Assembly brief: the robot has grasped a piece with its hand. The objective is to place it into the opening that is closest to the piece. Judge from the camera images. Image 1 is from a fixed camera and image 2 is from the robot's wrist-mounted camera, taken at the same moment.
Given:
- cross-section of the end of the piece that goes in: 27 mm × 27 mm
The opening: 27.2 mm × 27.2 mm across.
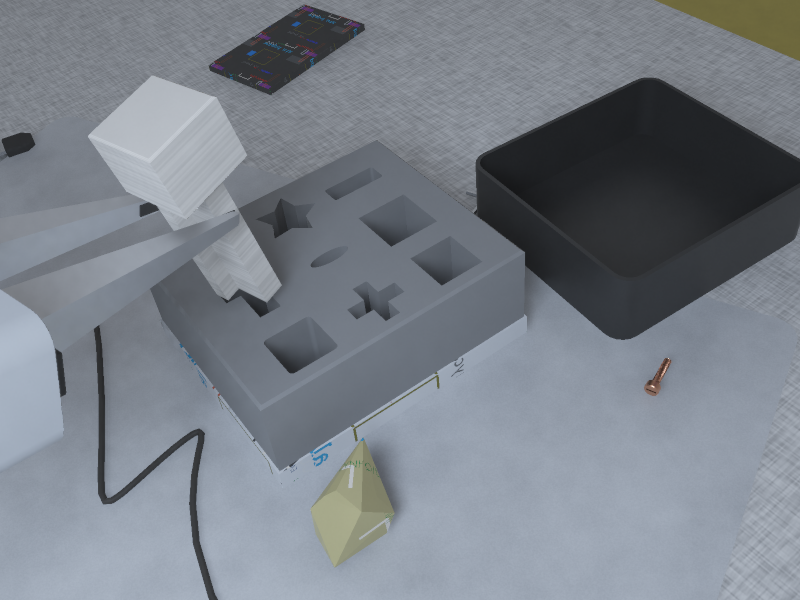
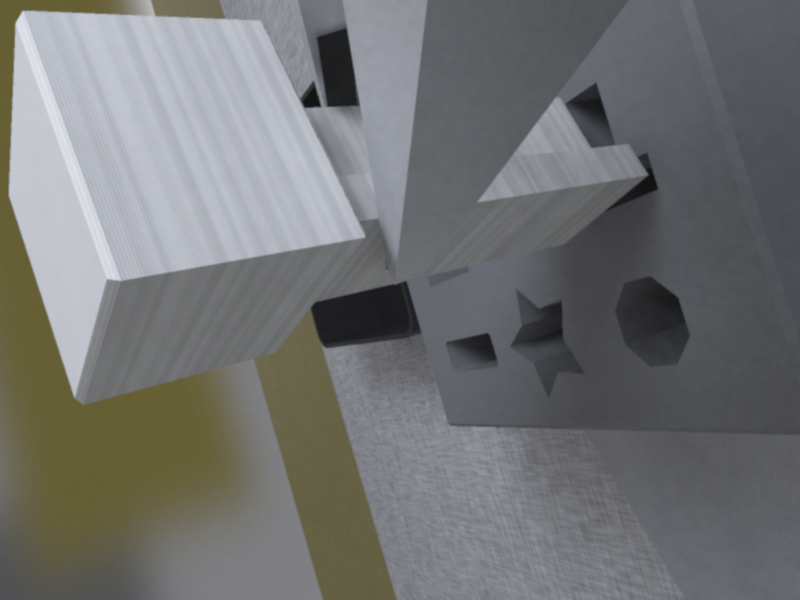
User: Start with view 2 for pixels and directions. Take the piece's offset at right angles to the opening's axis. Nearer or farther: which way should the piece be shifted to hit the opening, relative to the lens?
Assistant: Nearer
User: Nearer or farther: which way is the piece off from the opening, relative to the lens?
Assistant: Farther
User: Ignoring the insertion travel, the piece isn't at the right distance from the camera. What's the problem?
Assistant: It's too far from the camera.
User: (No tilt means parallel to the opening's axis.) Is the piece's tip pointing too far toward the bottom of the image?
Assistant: Yes
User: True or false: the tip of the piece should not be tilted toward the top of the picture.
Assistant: False
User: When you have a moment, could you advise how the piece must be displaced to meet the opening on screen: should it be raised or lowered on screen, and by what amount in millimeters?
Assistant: Raised, 1.6 mm
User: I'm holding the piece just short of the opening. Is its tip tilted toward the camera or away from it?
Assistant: Away from the camera.
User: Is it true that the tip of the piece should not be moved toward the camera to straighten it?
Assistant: No
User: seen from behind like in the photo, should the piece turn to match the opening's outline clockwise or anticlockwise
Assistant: clockwise
